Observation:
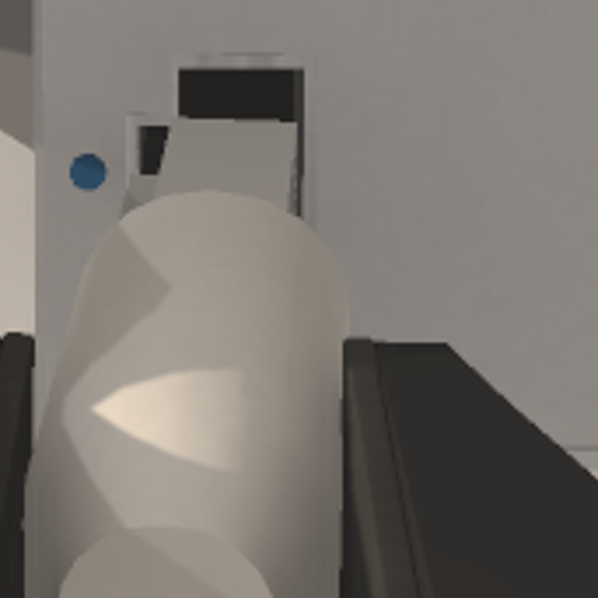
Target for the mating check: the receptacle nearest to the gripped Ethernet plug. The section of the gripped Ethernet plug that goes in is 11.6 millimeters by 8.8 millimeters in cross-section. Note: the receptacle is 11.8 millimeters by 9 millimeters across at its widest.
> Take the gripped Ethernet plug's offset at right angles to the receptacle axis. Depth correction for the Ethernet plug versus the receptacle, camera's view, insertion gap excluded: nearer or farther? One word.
nearer
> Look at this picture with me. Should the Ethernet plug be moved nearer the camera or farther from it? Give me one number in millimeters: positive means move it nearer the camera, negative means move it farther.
+1.2 mm
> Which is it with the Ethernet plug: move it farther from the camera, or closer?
Move it closer to the camera, 1.2 mm.
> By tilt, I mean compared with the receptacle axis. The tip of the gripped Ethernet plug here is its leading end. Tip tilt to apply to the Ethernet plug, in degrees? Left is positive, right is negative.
+4°
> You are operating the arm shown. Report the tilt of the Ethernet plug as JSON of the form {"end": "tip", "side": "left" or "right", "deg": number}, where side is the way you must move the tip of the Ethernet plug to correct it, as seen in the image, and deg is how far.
{"end": "tip", "side": "left", "deg": 4}
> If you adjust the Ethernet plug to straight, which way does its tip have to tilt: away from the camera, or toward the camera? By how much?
Away from the camera, 4 degrees
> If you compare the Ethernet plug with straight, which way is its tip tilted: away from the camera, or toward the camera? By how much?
Toward the camera, 4 degrees
